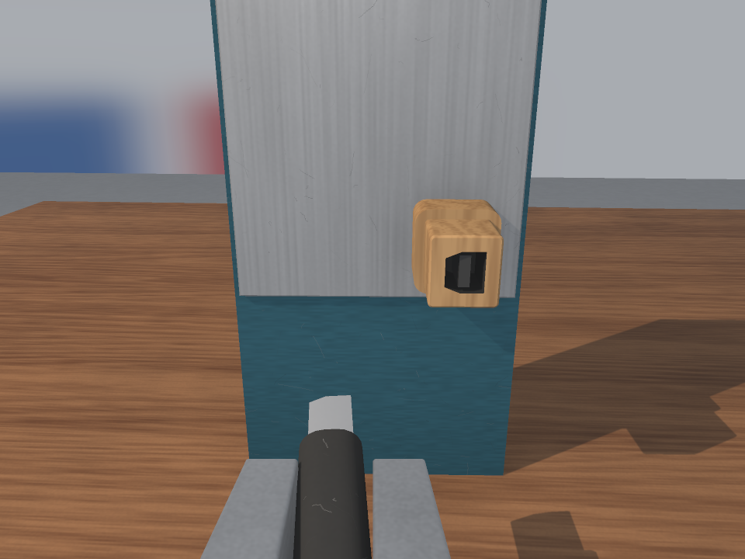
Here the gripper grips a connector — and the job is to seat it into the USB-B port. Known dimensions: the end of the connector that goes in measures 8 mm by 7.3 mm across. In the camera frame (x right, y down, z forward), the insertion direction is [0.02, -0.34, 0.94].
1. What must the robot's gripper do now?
Swing the connector's back end 5° to the left and 7° toward the viewer, pivoting on its tip. Move the connector 26.3 mm to the right and 19.5 mm toward the viewer. Then guide it straight in.
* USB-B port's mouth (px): [465, 272]
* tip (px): [330, 413]
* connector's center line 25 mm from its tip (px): [332, 530]
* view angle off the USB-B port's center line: 21°
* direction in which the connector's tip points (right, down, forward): [-0.07, -0.45, 0.89]
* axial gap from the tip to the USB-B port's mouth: 14.9 mm
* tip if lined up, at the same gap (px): [477, 302]
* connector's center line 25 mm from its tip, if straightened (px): [315, 514]
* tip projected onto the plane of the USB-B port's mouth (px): [336, 372]
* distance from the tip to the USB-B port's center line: 32.8 mm
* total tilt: 9°
